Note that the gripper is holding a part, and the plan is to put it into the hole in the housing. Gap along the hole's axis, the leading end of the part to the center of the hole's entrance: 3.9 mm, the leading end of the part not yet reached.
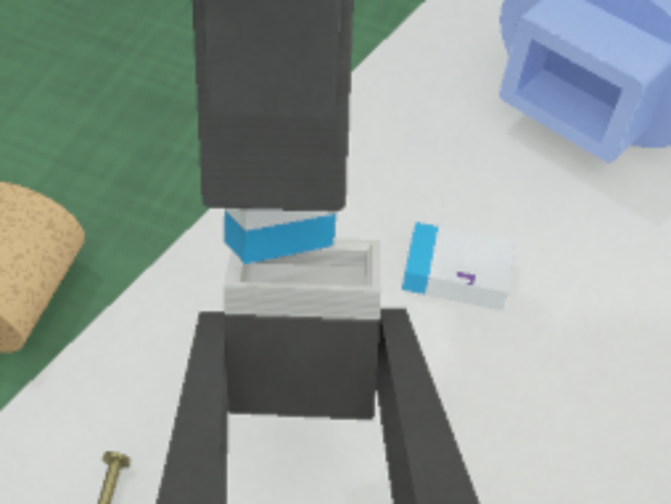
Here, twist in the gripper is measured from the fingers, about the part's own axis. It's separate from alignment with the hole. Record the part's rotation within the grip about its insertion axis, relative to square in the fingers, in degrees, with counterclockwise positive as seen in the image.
+31.5°
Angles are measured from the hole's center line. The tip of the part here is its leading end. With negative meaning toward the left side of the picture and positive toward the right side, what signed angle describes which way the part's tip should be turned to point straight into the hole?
+3.1°
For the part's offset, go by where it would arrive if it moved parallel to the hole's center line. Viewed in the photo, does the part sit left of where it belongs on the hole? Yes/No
Yes
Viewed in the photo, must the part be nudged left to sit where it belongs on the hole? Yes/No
No
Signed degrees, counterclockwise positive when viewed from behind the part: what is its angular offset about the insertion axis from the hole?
+31.5
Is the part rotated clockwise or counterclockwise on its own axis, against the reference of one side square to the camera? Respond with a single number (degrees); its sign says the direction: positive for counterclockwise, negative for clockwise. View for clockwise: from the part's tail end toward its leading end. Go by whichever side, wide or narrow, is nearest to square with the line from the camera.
28.5
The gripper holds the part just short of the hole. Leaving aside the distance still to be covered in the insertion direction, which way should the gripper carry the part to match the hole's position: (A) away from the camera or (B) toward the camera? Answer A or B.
A
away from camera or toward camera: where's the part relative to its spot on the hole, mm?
toward camera, 2 mm
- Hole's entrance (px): (304, 261)
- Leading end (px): (278, 244)
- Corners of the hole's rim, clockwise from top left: (246, 242), (366, 245), (366, 283), (238, 278)
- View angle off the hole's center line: 60.2°
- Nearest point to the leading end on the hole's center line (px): (304, 239)
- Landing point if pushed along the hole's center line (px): (278, 267)
